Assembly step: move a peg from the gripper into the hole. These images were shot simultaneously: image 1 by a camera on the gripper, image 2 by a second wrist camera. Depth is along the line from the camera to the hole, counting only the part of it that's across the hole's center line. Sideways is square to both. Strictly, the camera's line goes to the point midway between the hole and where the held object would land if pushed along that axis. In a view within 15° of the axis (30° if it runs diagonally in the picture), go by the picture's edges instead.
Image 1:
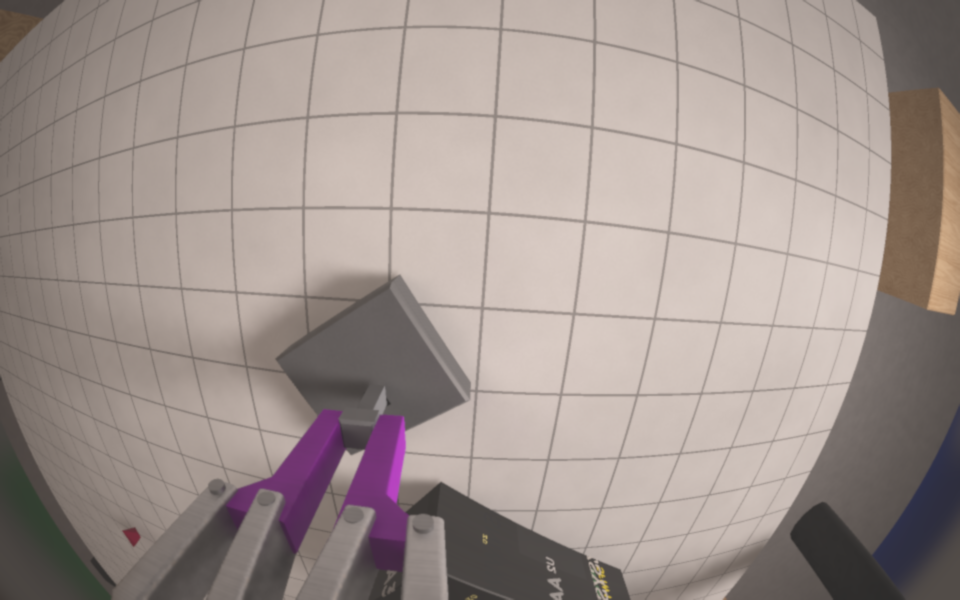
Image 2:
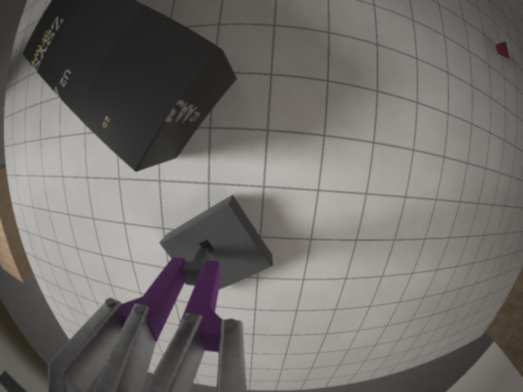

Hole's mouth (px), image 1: (377, 398)
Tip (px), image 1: (378, 394)
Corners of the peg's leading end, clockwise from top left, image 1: (369, 384), (384, 385), (386, 404), (371, 403)
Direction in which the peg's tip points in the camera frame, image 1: [0.02, -0.28, 0.96]
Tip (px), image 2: (204, 253)
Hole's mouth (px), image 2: (207, 247)
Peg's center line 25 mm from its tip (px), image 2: (194, 276)
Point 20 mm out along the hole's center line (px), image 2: (199, 264)
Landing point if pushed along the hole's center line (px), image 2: (205, 251)
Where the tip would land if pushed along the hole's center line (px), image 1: (380, 390)
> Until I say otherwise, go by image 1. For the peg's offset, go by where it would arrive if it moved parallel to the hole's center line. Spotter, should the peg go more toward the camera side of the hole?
No
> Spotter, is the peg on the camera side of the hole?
Yes
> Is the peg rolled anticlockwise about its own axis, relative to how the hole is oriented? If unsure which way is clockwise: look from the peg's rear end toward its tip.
No
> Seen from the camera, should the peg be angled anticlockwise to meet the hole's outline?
Yes
